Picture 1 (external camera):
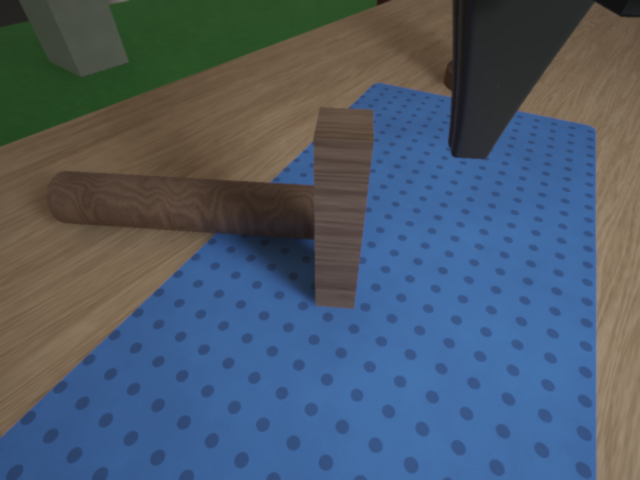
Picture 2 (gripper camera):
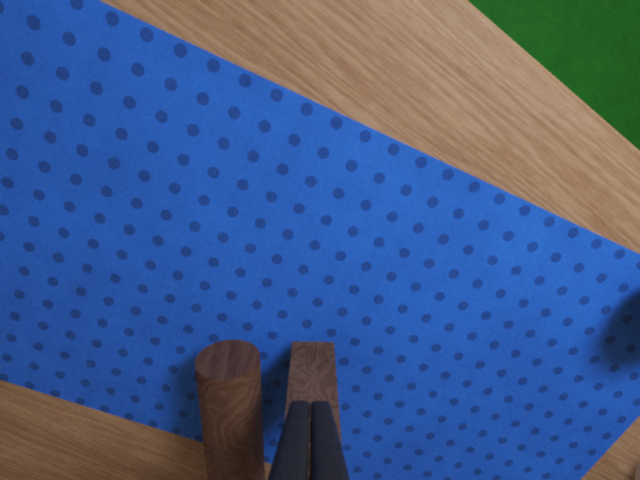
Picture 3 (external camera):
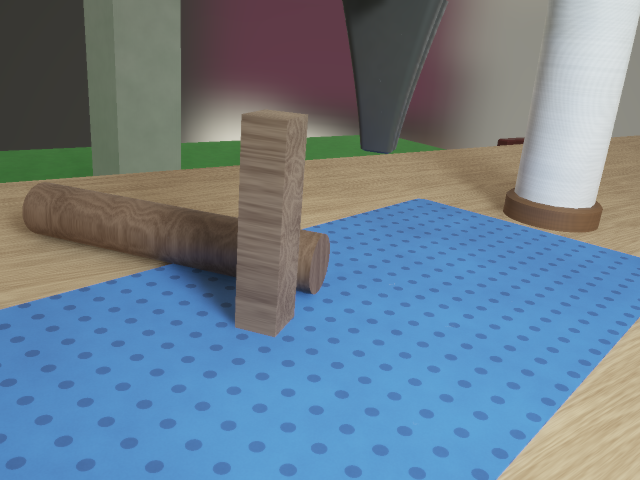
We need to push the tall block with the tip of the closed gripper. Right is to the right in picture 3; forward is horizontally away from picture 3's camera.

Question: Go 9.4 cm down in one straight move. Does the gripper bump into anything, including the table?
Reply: No.
